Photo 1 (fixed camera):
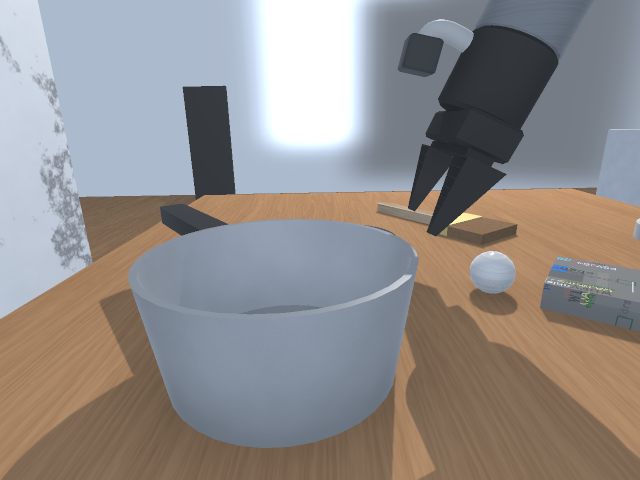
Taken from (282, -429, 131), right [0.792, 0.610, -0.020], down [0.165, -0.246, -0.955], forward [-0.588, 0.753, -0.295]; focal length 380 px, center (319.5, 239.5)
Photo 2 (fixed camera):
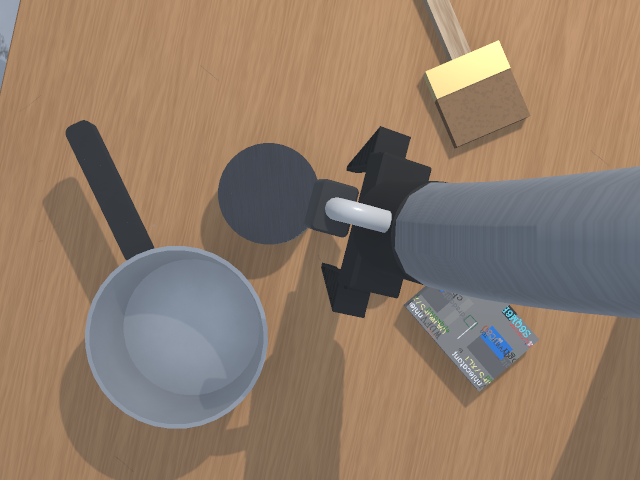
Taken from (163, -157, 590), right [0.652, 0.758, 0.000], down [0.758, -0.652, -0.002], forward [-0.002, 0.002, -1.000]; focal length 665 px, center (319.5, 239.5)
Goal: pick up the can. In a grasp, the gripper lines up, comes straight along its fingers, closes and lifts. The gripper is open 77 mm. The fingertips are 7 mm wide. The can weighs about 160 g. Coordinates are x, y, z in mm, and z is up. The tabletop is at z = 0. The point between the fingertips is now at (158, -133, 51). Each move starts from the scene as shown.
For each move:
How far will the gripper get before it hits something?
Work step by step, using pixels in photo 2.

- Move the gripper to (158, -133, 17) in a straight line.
Path of the gripper's tip: (337, 217) to (336, 218)
Height above the table: 51 mm to 17 mm
Nothing is in the way.
Answer: All the way

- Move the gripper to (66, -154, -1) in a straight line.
Path of the gripper's tip: (337, 217) to (251, 156)
Height above the table: 51 mm to -1 mm
After 37 mm, a finger hits the can at (291, 238).
Answer: About 37 mm

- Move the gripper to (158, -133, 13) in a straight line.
Path of the gripper's tip: (337, 217) to (336, 219)
Height above the table: 51 mm to 13 mm
Nothing is in the way.
Answer: All the way
